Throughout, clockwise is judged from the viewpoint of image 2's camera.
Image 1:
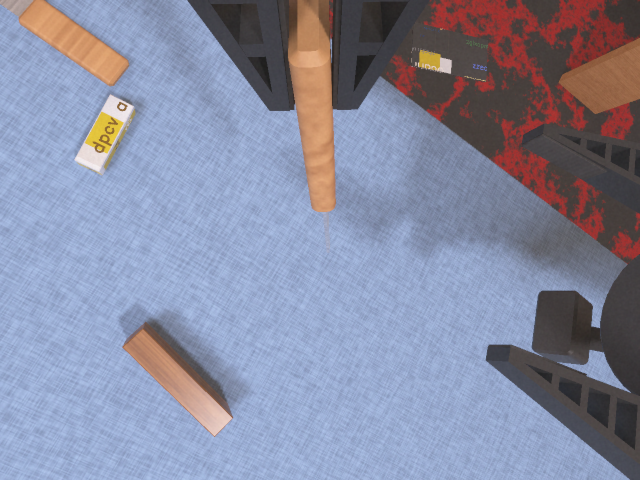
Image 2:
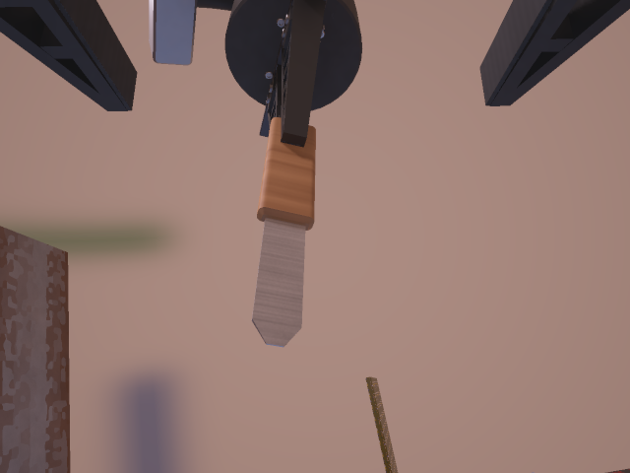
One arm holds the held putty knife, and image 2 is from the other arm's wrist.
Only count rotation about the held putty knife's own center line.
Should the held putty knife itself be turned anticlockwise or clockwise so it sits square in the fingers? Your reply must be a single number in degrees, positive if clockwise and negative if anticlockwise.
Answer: 0
